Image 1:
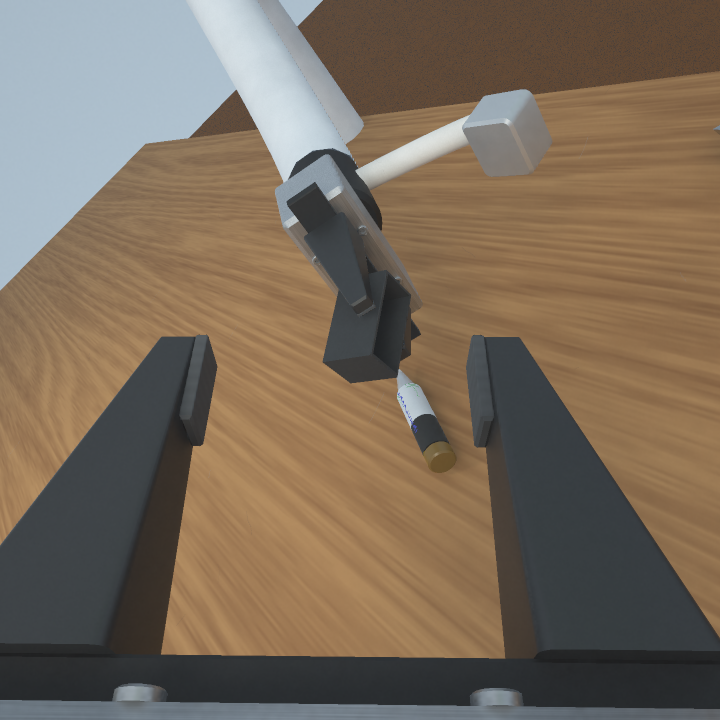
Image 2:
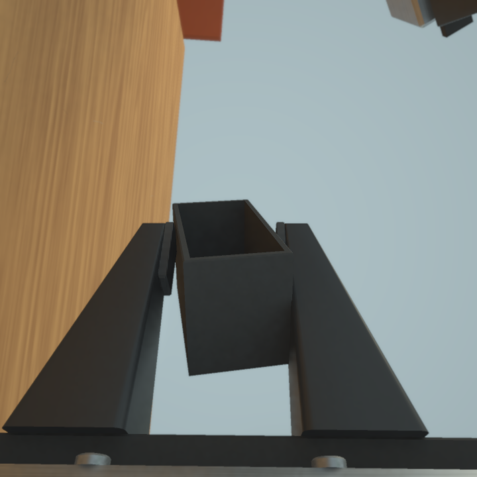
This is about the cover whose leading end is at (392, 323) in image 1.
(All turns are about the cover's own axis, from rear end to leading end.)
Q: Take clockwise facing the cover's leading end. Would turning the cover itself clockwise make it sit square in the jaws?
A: Yes
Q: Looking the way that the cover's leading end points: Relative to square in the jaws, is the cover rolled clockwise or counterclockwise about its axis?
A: Clockwise
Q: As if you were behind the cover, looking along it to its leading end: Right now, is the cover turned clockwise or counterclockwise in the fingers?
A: Clockwise
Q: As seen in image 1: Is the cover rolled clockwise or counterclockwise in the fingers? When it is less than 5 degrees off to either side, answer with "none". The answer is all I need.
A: Counterclockwise
